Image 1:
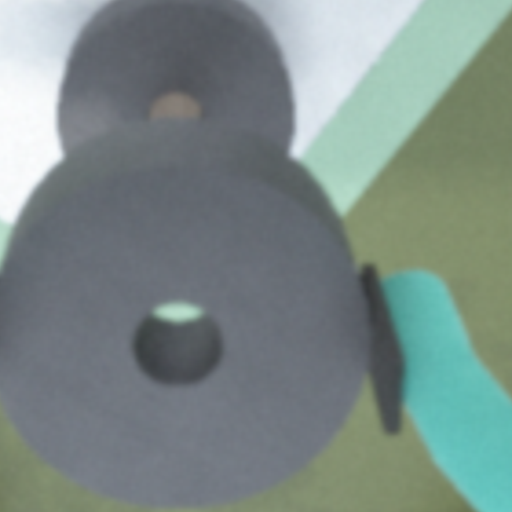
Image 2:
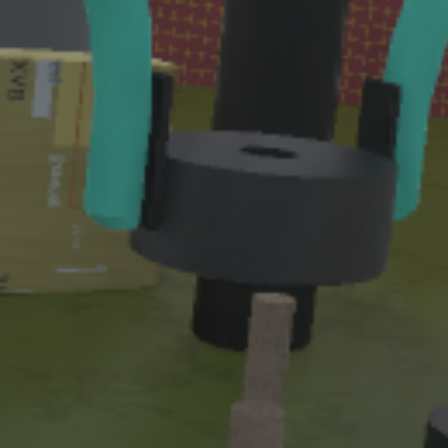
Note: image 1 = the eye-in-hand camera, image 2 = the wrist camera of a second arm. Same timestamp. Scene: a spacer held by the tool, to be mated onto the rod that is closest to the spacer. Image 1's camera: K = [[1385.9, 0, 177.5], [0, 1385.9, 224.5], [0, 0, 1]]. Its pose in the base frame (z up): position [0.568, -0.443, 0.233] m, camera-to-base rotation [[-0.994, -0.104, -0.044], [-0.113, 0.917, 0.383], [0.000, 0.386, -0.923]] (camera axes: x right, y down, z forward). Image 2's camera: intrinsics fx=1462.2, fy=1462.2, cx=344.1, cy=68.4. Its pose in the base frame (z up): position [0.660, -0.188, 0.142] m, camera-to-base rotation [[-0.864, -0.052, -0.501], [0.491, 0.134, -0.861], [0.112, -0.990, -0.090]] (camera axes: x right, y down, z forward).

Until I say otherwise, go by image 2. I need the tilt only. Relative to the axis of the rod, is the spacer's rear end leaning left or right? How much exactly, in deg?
0 degrees
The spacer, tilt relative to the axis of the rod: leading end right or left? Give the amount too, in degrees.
0 degrees
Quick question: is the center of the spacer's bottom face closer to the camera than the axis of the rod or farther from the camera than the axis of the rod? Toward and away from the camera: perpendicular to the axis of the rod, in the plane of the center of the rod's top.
Farther
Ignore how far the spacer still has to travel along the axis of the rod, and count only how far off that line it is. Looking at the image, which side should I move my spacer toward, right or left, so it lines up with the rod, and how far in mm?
Right, 3 mm
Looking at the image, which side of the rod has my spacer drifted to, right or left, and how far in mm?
Left, 3 mm
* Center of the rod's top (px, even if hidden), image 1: (175, 244)
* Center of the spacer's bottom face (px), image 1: (178, 282)
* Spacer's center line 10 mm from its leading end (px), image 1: (178, 322)
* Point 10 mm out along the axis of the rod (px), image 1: (175, 277)
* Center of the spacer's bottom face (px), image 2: (258, 253)
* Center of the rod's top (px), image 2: (258, 409)
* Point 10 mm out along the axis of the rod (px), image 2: (266, 343)
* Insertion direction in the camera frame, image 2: [-0.11, 0.99, 0.09]
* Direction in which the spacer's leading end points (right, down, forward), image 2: [-0.11, 0.99, 0.09]
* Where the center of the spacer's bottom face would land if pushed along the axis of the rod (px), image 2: (242, 398)
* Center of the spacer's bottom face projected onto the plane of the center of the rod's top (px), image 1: (178, 207)
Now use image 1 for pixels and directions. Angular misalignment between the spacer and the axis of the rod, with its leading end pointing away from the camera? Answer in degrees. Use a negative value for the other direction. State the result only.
0
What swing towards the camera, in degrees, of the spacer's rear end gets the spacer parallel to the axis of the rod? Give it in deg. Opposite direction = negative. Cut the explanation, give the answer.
0
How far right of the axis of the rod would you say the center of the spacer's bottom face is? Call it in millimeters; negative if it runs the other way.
0
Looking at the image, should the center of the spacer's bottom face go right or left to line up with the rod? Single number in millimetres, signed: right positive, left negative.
0
